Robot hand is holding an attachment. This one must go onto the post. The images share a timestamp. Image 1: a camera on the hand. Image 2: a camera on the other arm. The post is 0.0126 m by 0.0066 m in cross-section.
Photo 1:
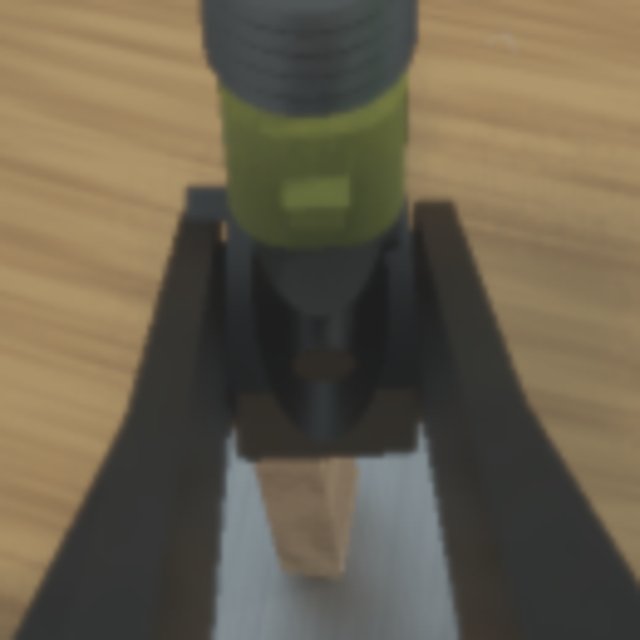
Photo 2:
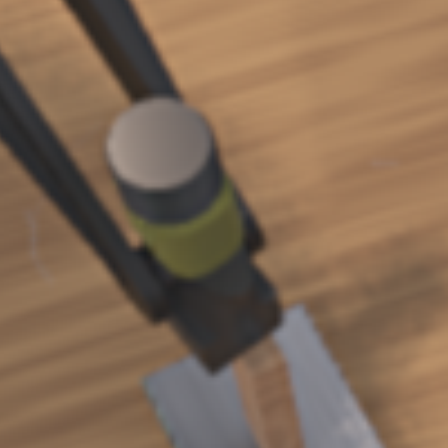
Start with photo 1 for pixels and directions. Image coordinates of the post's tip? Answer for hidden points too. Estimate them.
(289, 366)
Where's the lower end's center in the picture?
(323, 355)
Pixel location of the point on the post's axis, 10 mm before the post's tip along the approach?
(278, 313)
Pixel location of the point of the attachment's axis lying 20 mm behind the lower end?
(317, 218)
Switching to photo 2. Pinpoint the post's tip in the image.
(253, 340)
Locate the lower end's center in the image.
(211, 304)
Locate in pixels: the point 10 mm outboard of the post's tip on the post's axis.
(246, 309)
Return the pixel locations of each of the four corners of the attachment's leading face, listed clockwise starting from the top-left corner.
(136, 286), (211, 233), (288, 322), (211, 379)
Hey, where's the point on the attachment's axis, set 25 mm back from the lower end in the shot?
(188, 233)
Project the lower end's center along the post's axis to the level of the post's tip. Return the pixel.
(219, 334)
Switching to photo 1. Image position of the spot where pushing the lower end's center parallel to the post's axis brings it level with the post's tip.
(331, 406)
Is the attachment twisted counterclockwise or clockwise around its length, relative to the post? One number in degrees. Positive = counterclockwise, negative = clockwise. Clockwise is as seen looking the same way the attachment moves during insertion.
11
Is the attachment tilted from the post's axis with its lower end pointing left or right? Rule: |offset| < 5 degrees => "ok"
ok
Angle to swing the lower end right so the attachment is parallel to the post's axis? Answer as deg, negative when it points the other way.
4
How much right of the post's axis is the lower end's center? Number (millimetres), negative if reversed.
3.2
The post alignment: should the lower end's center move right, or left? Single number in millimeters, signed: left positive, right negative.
3.2
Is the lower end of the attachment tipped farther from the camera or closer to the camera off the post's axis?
closer
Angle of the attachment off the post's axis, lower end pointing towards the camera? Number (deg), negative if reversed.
4
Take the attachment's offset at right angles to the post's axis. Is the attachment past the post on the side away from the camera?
No
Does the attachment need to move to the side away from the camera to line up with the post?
Yes
